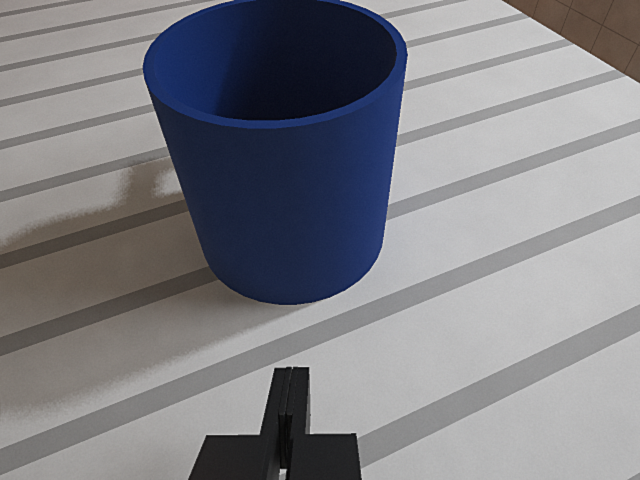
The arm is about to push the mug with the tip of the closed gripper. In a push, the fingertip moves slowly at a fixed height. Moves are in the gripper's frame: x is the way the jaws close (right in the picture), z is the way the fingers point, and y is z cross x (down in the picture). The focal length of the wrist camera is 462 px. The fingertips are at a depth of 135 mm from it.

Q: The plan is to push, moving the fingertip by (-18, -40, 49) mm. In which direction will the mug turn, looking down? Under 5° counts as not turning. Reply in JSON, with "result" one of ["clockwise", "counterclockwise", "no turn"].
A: {"result": "clockwise"}

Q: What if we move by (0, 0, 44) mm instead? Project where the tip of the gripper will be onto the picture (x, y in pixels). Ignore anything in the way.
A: (300, 332)
